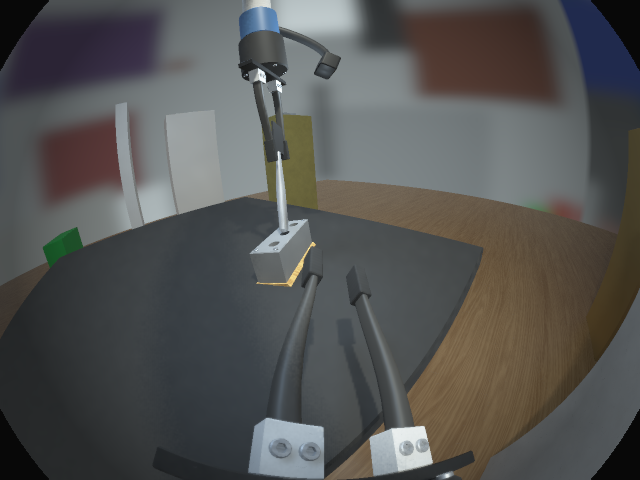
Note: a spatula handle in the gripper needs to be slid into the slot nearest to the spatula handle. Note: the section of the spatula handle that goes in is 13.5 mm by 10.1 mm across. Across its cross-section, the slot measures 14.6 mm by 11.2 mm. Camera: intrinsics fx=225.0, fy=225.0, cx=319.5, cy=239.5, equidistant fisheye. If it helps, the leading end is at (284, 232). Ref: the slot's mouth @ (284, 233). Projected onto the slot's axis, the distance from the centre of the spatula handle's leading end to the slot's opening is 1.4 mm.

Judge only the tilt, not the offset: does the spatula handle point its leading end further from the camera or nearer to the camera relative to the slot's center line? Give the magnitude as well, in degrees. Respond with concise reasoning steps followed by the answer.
If it were straight, the spatula handle would be seen about 73° from end-on
It's seen about 89° from end-on
Its back end leans 89 - 73 = 16° further from the camera, so its leading end points nearer to the camera
Final answer: 16° nearer
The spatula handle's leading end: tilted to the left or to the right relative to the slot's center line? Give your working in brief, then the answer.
Leading end at (284, 232)
50 mm back along its center line: (280, 191)
If it were straight, that would be at (275, 192)
The difference has a component of 5.1 px to the right
At about 0.83 px/mm, that's 5.1 / 0.83 = 6.1 mm
Its back end leans asin(6.1 / 50) = 7° that way, so its leading end points to the left
Final answer: Left
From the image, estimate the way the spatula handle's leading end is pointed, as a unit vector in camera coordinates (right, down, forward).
[0.09, 0.99, 0.06]
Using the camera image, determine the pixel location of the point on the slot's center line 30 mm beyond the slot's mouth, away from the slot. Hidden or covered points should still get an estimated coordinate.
(279, 209)
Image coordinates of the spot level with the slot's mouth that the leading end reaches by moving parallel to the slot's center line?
(284, 233)
